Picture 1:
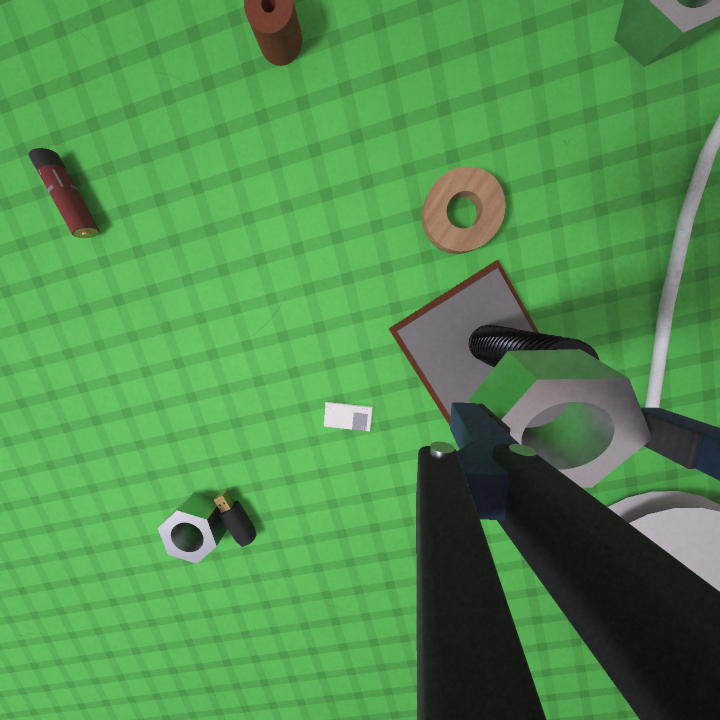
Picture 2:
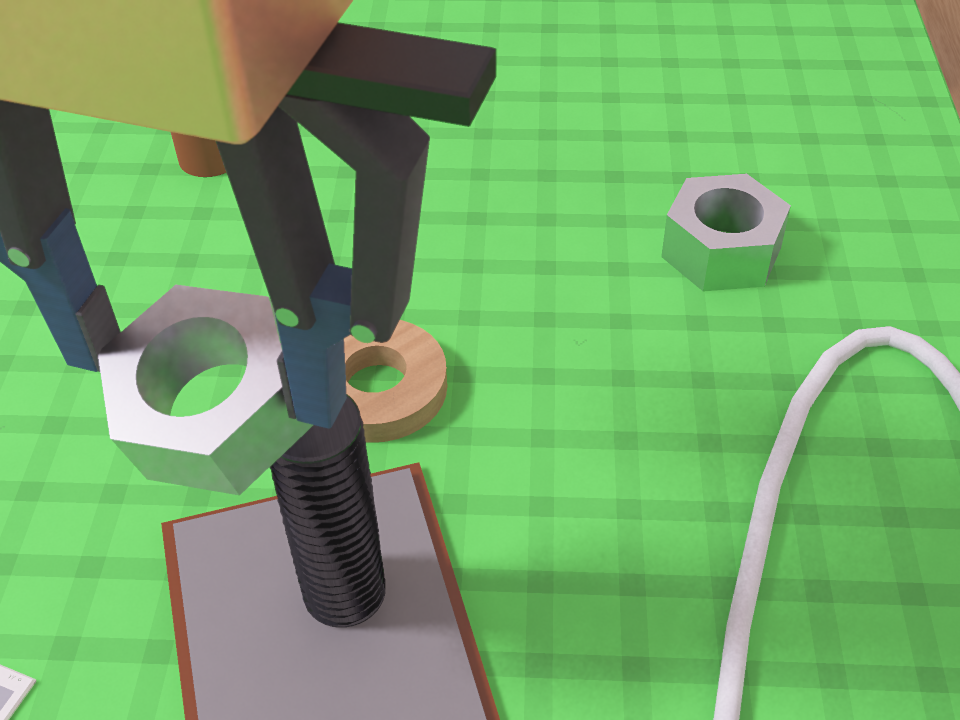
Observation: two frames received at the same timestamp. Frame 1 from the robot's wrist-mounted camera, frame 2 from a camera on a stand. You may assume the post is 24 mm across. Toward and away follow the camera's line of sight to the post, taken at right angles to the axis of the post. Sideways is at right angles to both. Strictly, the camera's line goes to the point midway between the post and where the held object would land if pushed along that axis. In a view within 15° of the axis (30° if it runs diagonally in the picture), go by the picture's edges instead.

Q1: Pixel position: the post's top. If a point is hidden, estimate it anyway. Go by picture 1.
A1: (569, 370)
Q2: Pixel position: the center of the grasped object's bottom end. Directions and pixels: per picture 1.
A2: (532, 399)
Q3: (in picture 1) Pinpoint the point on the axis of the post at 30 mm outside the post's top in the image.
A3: (645, 395)
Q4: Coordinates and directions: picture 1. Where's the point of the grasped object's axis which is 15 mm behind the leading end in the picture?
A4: (556, 425)
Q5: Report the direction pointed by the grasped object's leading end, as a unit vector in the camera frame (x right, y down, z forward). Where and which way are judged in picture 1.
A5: [0.11, -0.39, 0.91]
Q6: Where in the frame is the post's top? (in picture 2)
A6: (311, 420)
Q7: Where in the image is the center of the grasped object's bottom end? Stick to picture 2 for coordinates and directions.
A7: (222, 411)
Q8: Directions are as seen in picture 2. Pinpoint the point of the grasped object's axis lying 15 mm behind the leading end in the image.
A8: (200, 378)
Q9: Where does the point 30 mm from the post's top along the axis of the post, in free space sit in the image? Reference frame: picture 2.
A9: (293, 331)
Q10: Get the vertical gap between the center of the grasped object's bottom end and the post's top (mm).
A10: 8.2
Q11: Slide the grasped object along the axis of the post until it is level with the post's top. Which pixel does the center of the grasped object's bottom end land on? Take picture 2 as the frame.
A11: (228, 433)
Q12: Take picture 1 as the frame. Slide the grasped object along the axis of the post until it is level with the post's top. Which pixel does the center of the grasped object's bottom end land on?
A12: (520, 392)
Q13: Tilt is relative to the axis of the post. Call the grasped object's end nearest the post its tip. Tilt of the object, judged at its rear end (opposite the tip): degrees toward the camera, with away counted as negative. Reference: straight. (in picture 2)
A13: 9°
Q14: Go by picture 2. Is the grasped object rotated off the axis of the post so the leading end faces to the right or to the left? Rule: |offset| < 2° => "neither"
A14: right
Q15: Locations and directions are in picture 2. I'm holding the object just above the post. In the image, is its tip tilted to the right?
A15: Yes
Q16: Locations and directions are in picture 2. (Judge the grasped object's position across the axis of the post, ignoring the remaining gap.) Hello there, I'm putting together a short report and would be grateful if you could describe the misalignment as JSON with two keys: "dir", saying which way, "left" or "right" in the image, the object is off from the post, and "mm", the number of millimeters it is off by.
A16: {"dir": "left", "mm": 18.9}
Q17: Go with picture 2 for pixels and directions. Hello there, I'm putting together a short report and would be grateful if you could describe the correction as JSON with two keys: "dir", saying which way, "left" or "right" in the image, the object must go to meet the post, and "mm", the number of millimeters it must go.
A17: {"dir": "right", "mm": 18.9}
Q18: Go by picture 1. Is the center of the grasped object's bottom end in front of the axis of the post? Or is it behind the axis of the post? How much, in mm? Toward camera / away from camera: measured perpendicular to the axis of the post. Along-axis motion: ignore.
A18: 11.7 mm in front
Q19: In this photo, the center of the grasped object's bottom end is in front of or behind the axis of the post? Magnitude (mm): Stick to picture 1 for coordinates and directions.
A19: 11.7 mm in front
